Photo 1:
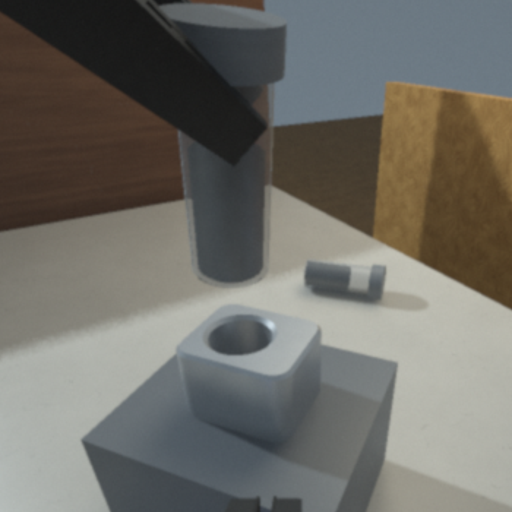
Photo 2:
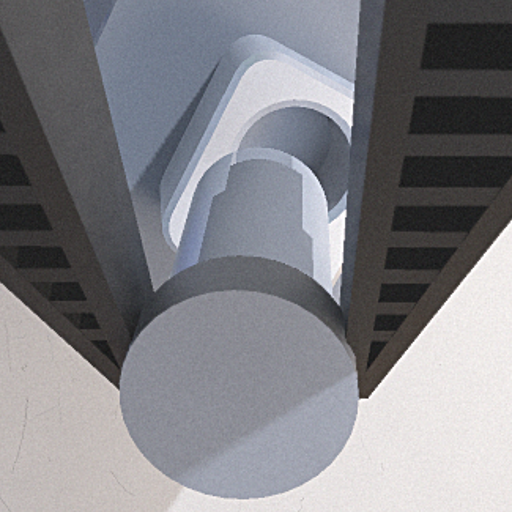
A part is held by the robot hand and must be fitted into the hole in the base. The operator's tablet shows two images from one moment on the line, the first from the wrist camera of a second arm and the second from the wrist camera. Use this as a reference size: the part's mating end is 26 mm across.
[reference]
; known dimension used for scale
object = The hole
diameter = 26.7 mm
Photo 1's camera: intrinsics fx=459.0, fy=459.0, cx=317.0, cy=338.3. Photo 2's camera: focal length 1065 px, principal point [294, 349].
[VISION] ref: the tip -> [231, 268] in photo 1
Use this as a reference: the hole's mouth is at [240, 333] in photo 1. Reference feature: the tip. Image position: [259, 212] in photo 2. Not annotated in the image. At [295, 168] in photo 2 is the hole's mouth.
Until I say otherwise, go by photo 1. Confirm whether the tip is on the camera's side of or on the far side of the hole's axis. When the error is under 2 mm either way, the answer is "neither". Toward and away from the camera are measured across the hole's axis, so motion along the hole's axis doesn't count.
Camera's side
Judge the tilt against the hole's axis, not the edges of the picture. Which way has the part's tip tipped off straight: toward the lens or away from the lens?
Away from the lens, by 8°.
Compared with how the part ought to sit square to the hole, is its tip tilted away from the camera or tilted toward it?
Away from the camera
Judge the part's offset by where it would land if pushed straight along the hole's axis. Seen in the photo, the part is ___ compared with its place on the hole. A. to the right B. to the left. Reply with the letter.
B
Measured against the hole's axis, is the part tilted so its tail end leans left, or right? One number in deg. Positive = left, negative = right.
-3
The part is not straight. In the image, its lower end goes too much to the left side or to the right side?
left
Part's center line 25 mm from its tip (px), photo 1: [228, 200]
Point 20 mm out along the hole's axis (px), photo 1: [235, 290]
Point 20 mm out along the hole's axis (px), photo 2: [308, 190]
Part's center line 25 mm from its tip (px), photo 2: [254, 261]
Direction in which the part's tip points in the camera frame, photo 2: [0.01, -0.45, 0.89]
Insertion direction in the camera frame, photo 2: [-0.13, -0.38, 0.91]
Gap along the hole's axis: 35.1 mm
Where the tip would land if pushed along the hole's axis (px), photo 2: [243, 170]
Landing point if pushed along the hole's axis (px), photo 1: [239, 350]
